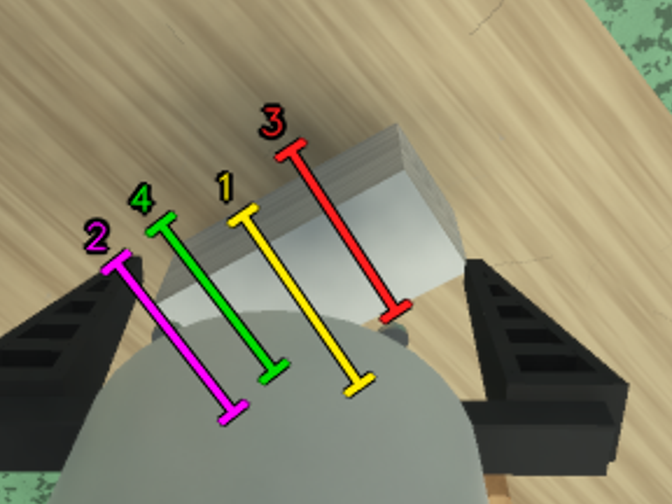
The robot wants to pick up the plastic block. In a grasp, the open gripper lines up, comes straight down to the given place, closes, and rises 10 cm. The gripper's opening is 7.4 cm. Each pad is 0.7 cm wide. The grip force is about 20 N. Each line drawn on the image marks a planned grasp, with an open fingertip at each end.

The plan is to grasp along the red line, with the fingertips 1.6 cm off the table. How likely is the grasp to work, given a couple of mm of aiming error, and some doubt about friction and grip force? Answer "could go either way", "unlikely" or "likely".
likely
